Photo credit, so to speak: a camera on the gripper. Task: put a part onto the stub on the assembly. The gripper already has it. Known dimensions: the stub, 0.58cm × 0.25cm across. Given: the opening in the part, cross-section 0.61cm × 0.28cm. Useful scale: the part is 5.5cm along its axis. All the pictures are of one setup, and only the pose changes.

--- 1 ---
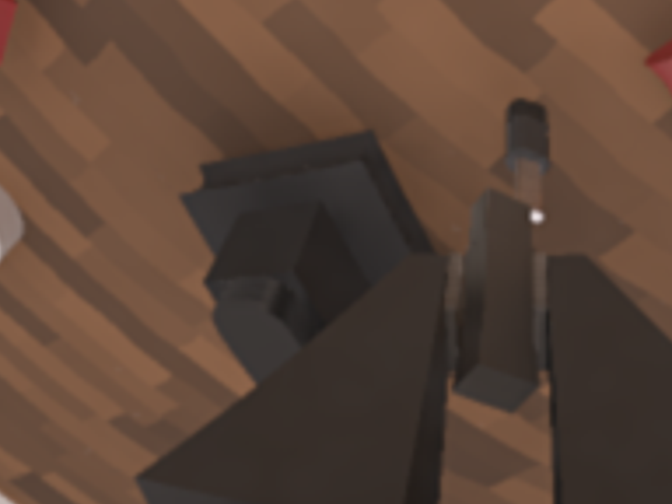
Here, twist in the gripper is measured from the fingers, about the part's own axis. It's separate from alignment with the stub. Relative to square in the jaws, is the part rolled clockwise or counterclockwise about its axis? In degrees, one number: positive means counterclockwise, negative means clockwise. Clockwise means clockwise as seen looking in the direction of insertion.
-32
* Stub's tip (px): [529, 215]
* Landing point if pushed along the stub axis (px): [501, 206]
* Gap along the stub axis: 0.1 mm

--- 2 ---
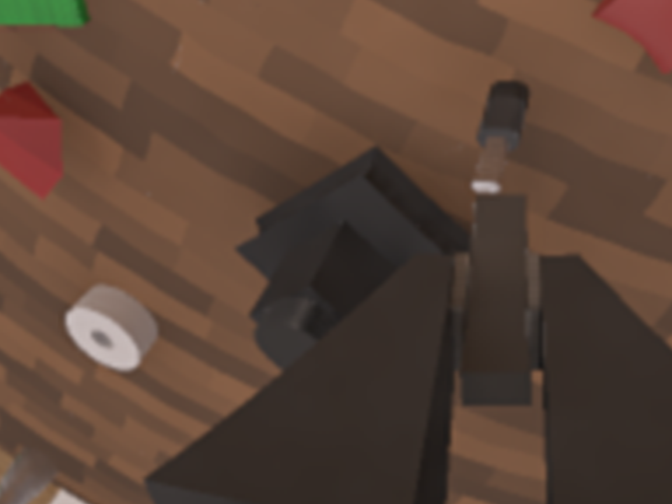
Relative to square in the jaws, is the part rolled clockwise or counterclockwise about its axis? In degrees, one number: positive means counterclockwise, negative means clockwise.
0
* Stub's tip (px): [485, 186]
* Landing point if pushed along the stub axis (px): [505, 187]
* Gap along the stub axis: 7.7 mm

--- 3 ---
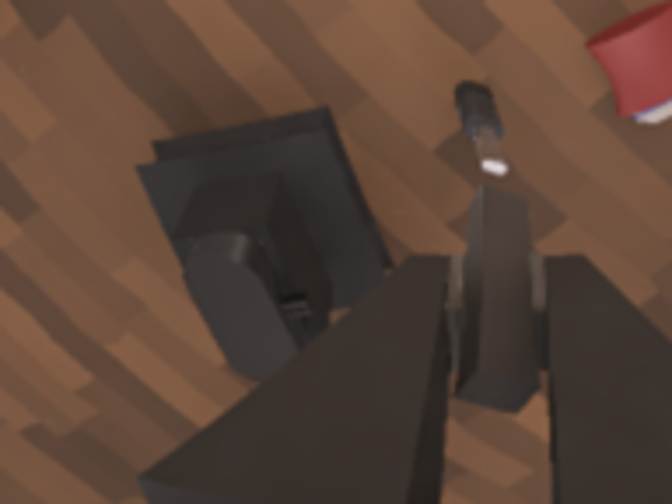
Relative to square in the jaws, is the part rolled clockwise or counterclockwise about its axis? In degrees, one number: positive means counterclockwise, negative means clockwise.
-28
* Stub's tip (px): [494, 166]
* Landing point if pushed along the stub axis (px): [489, 170]
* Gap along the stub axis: 15.8 mm

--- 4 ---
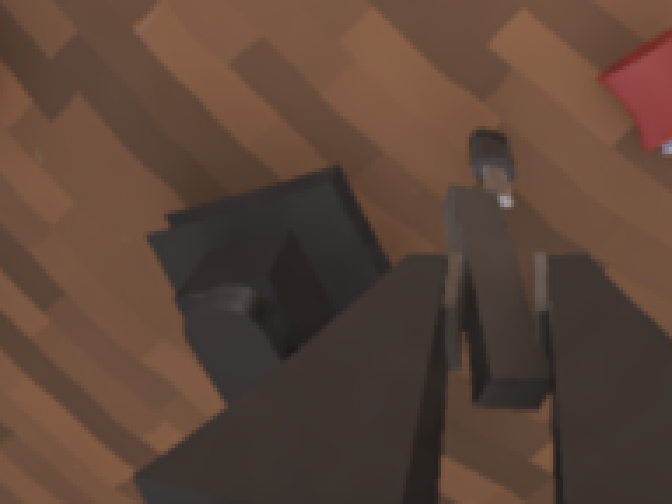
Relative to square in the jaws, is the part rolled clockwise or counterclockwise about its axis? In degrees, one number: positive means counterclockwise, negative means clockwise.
-20
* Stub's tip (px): [499, 200]
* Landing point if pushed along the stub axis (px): [468, 192]
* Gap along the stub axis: 4.6 mm

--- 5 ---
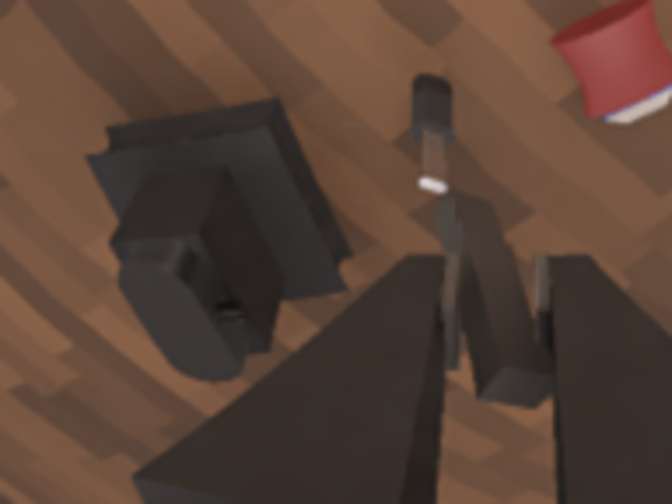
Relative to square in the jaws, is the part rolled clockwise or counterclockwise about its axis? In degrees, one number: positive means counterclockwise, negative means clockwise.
-30
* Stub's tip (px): [433, 185]
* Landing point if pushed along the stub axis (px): [461, 192]
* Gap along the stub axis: 5.2 mm

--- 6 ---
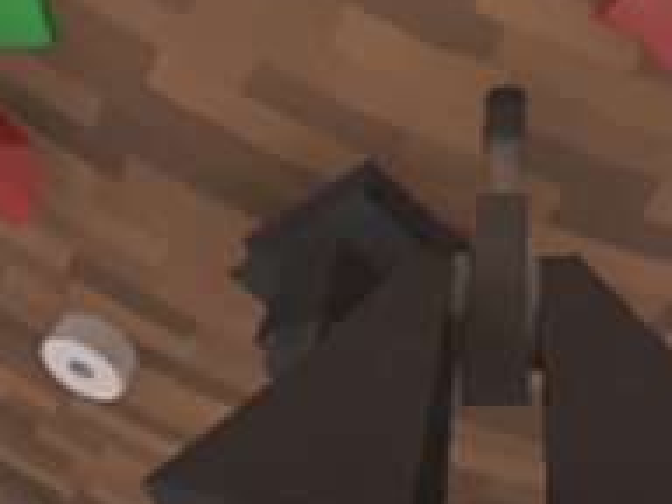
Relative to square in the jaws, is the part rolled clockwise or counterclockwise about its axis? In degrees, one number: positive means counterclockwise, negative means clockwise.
0
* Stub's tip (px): [503, 197]
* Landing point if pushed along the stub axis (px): [503, 197]
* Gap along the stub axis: 3.8 mm

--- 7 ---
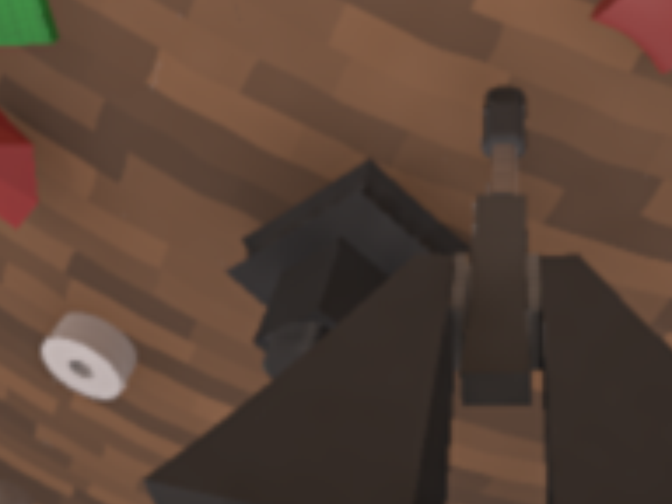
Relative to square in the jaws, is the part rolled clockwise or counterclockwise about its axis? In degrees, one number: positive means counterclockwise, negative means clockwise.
0
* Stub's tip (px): [502, 197]
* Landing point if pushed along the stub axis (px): [502, 197]
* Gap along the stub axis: 3.9 mm

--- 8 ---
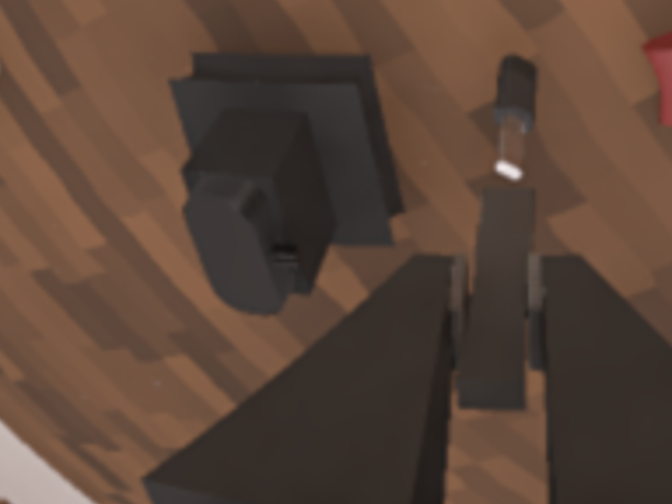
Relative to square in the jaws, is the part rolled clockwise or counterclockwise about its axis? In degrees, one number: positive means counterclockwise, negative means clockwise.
0
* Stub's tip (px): [509, 170]
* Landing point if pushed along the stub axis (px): [512, 166]
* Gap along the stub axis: 12.2 mm
